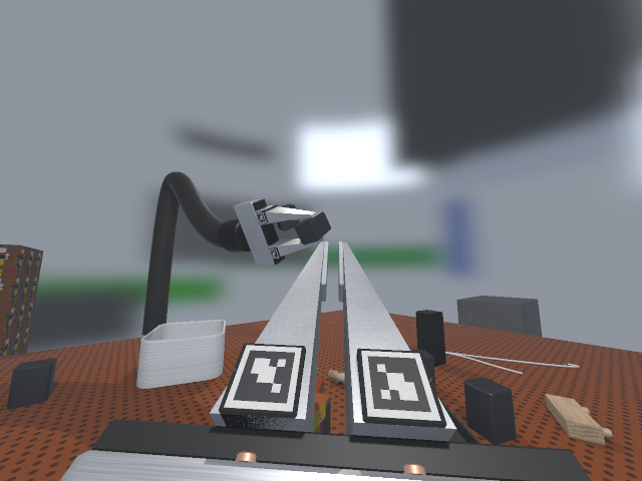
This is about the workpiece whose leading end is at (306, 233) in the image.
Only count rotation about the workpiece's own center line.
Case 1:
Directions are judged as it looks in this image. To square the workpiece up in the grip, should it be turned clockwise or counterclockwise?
clockwise
